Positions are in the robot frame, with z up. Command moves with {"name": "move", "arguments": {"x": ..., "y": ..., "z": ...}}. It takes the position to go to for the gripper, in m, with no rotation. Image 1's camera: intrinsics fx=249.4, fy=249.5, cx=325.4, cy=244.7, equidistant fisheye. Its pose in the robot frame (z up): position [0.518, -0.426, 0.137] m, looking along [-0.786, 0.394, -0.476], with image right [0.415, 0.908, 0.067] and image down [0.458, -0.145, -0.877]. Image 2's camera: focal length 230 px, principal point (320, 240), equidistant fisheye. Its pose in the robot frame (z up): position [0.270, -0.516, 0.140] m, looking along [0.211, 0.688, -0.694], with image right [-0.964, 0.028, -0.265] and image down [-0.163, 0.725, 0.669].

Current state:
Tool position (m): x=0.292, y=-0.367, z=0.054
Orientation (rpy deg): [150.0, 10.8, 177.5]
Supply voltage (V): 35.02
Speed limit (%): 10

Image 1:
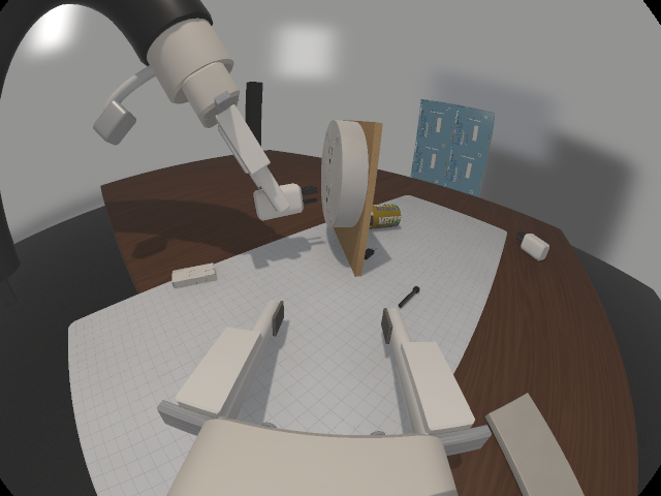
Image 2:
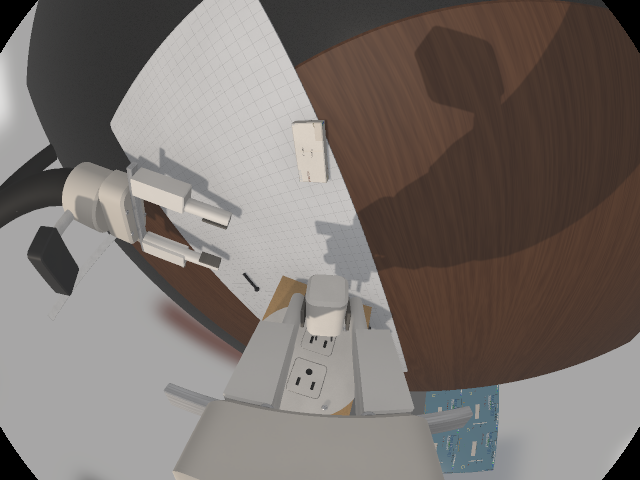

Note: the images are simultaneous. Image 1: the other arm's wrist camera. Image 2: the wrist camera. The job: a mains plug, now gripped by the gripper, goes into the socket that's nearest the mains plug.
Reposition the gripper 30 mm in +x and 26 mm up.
{"name": "move", "arguments": {"x": 0.322, "y": -0.367, "z": 0.080}}
